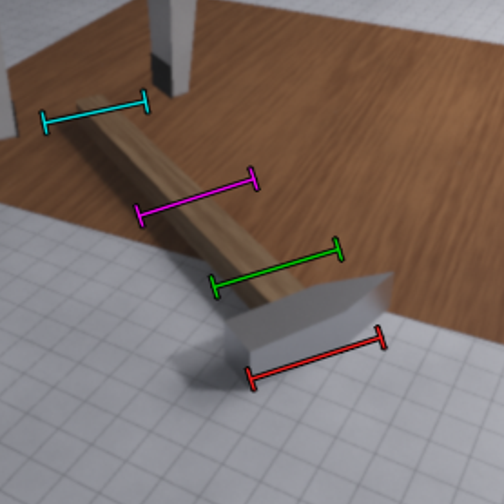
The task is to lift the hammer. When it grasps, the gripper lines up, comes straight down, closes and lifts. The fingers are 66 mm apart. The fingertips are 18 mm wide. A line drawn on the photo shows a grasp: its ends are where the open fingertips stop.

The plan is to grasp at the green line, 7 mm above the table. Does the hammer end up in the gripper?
Yes.
